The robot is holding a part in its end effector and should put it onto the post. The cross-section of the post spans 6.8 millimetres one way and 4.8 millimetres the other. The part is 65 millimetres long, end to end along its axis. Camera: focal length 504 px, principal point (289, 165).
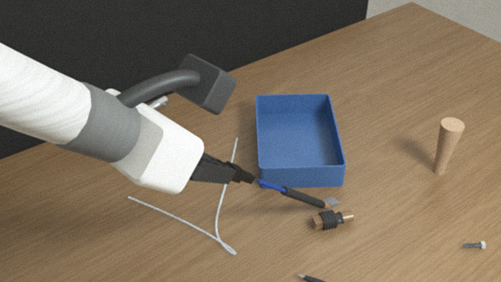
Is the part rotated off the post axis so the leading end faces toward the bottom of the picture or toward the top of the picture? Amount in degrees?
0°

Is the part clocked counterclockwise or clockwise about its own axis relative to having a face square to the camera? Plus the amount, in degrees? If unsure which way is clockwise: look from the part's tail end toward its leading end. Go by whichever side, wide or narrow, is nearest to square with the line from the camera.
Hard to tell from this view: somewhere between 43° clockwise and 14° clockwise. I'd look again from closer, or from another side.

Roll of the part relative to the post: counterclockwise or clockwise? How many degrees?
Unclear from this view: probably between 26° clockwise and 4° counterclockwise. A closer look or another angle would help.

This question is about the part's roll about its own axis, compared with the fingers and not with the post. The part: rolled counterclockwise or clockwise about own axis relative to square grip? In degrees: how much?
Unclear from this view: somewhere between 17° clockwise and 13° counterclockwise. I'd look again from closer, or from another side.

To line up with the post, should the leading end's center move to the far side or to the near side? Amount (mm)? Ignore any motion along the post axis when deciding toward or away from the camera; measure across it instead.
0.0 mm
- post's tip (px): (258, 181)
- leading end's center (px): (250, 178)
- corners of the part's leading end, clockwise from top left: (249, 172), (256, 177), (251, 184), (245, 179)
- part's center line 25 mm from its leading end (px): (236, 173)
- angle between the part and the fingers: 1°
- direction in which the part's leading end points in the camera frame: [0.50, 0.22, 0.83]
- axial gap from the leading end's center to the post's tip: 15.7 mm
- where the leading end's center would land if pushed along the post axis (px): (258, 181)
